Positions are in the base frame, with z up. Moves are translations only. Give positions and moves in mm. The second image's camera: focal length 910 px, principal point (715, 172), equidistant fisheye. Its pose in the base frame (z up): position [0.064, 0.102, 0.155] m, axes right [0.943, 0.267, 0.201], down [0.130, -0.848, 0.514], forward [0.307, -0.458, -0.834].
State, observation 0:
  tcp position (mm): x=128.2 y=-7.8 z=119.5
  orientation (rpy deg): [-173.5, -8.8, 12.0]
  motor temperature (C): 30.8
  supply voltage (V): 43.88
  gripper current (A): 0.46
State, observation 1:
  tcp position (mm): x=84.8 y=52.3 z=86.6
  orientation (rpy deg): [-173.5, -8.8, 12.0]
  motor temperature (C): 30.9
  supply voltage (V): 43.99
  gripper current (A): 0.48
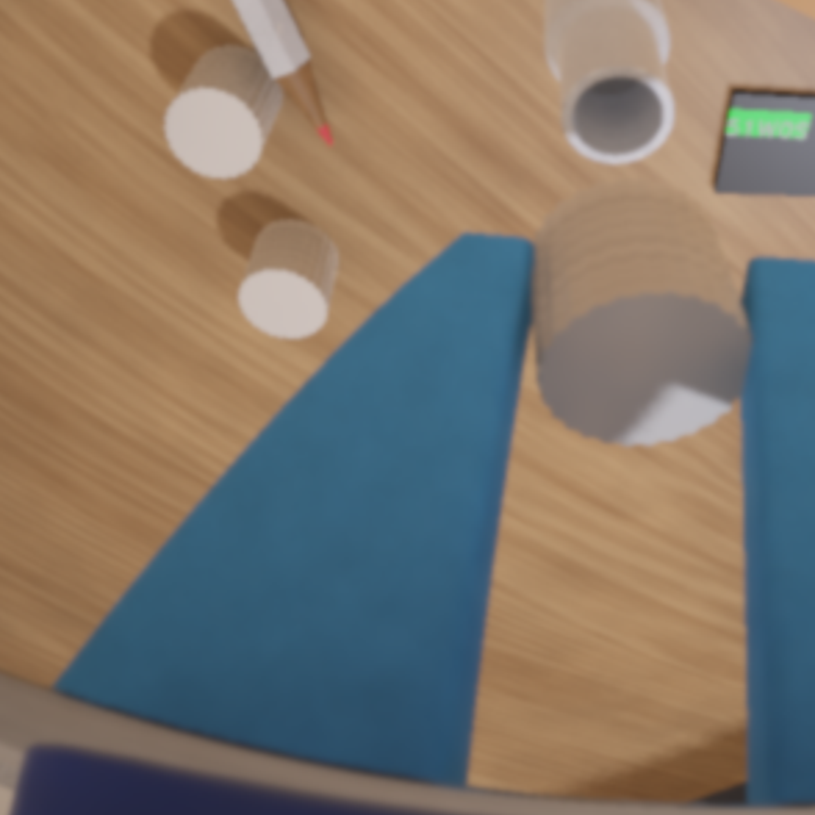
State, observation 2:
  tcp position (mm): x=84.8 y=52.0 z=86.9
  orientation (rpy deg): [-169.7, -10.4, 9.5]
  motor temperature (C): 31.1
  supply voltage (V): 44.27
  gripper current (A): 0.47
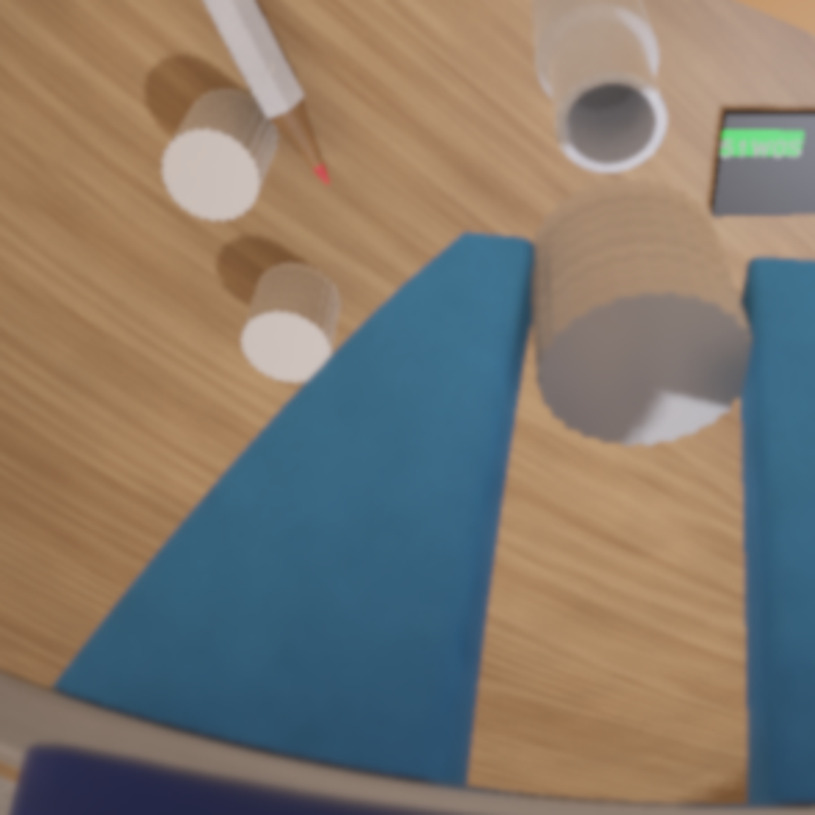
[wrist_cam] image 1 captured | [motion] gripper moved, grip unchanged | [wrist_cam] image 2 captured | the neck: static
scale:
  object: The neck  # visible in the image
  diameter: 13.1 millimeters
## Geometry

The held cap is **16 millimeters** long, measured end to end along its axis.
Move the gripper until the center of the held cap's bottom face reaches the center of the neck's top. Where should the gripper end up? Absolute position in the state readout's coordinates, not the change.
x=84.7 y=56.3 z=66.6
